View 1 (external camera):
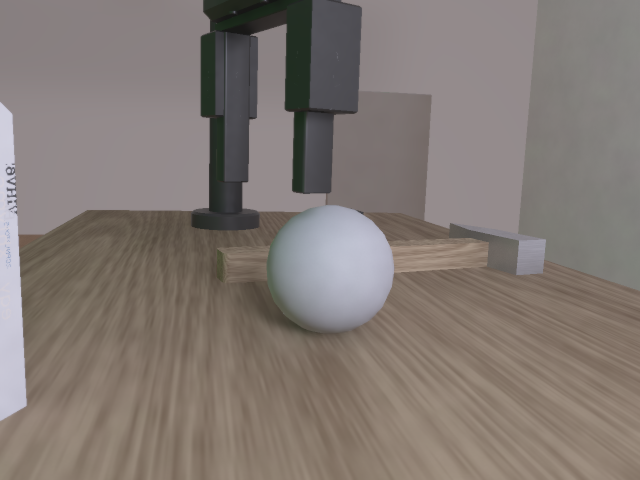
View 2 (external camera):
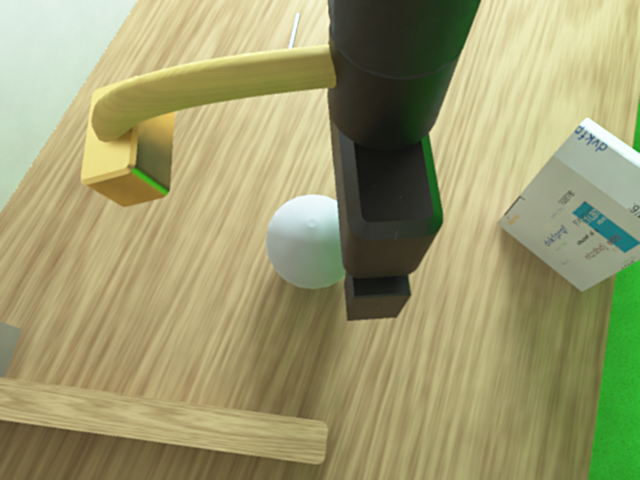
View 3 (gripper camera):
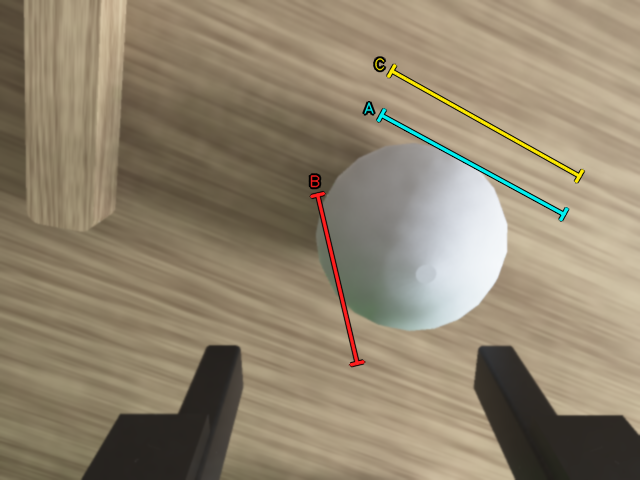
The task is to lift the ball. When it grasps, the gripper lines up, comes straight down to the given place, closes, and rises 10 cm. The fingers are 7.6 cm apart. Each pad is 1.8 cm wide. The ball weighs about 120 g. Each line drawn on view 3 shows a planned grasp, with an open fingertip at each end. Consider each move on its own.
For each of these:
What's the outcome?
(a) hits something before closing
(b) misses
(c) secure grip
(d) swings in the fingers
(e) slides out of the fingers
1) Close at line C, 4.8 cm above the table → b
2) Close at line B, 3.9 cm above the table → a
